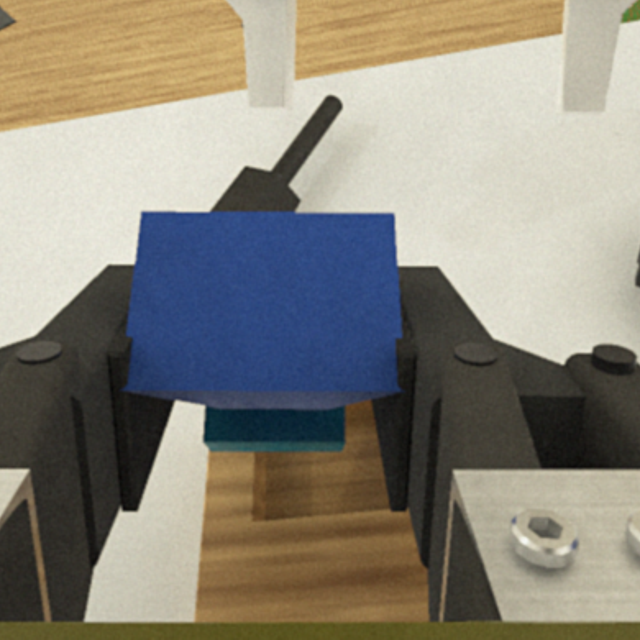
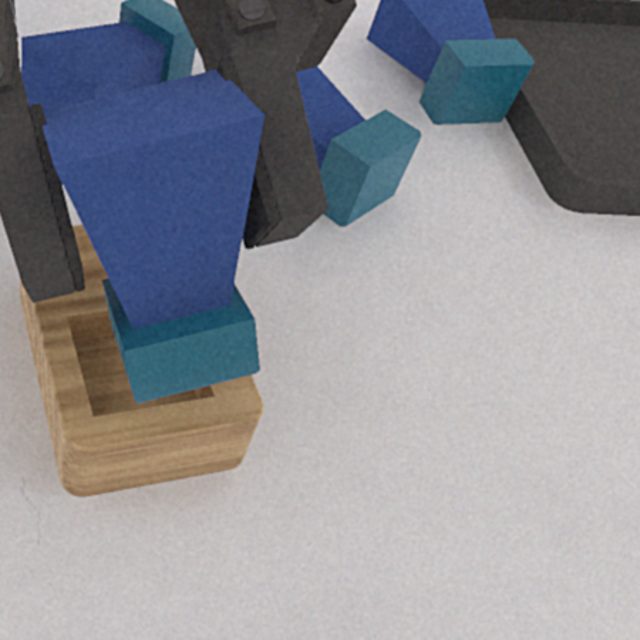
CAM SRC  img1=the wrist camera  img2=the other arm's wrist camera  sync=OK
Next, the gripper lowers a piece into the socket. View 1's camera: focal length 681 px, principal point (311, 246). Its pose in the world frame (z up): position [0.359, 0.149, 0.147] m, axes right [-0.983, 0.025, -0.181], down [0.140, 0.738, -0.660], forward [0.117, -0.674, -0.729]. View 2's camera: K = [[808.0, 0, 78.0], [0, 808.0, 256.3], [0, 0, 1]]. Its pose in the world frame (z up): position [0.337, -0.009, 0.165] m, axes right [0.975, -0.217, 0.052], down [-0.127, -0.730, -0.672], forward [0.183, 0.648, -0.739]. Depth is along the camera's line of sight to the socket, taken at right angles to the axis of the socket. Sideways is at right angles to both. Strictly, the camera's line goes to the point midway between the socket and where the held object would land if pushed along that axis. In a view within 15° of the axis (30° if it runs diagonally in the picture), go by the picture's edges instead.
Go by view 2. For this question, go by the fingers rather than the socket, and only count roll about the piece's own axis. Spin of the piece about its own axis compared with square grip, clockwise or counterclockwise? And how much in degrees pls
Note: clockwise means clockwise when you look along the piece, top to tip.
0.0 deg
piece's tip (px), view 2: (182, 351)
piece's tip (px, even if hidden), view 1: (278, 388)
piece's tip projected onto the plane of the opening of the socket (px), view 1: (289, 415)
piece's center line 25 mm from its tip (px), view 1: (273, 354)
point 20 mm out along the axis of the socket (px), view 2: (148, 297)
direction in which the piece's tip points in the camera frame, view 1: [-0.01, 0.41, 0.91]
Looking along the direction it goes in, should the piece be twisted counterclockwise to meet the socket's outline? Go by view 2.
Yes.
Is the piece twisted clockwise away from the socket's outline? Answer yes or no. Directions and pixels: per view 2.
Yes
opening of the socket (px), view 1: (318, 449)
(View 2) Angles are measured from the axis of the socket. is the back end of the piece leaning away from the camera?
yes
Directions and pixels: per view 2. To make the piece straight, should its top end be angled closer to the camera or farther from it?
It should be angled closer to the camera.
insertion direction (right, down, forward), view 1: [0.18, 0.66, 0.73]
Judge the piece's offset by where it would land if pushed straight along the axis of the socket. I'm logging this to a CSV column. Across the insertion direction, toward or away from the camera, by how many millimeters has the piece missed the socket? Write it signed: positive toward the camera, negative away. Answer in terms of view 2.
4.7
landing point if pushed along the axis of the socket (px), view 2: (174, 382)
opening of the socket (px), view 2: (138, 355)
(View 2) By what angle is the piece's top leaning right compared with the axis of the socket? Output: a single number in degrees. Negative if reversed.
-17.3
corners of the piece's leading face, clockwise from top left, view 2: (116, 332), (220, 306), (256, 373), (138, 403)
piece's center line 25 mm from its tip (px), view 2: (165, 248)
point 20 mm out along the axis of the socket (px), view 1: (298, 399)
